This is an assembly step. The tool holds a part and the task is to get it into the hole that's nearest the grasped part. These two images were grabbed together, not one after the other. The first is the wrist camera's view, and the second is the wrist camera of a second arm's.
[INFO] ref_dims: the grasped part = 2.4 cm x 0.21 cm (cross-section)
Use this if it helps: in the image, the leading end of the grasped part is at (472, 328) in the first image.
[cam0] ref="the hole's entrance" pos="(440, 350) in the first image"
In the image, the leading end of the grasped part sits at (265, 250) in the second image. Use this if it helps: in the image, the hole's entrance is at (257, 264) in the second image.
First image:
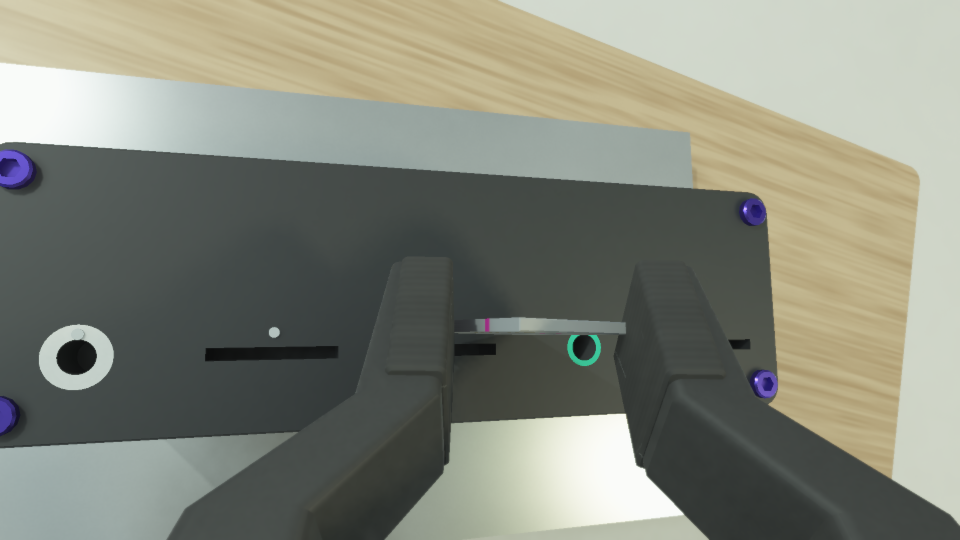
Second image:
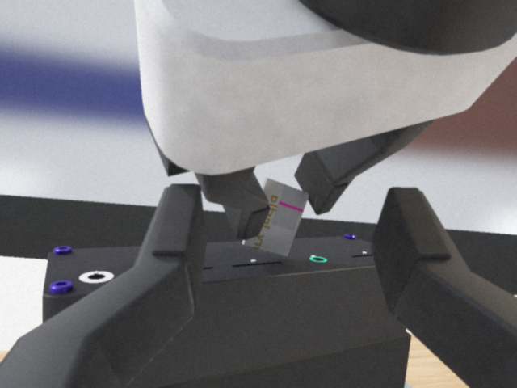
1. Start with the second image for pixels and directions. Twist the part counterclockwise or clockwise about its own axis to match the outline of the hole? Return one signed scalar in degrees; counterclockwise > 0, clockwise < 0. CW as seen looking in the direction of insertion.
2

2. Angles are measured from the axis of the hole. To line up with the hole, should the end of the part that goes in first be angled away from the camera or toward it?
away

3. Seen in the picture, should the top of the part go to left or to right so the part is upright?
left

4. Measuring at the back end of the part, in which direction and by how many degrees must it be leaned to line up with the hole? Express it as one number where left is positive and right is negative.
+15°

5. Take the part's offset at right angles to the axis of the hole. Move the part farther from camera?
No

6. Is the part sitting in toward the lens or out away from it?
out
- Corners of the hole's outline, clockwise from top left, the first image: (382, 345), (495, 343), (496, 354), (382, 357)
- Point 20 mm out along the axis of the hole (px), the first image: (466, 351)
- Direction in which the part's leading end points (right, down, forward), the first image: [-0.56, 0.08, 0.83]
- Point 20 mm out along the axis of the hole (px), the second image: (261, 220)
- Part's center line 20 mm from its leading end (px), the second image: (279, 210)
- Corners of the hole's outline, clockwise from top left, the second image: (231, 265), (279, 261), (282, 263), (233, 267)
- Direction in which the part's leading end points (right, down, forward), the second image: [-0.34, 0.94, 0.01]
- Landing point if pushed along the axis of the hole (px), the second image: (264, 260)
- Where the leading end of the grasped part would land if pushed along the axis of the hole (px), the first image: (466, 329)

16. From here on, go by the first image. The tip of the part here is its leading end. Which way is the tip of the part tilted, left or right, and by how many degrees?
Left, 17 degrees

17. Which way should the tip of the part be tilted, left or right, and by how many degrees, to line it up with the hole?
Right, 17 degrees
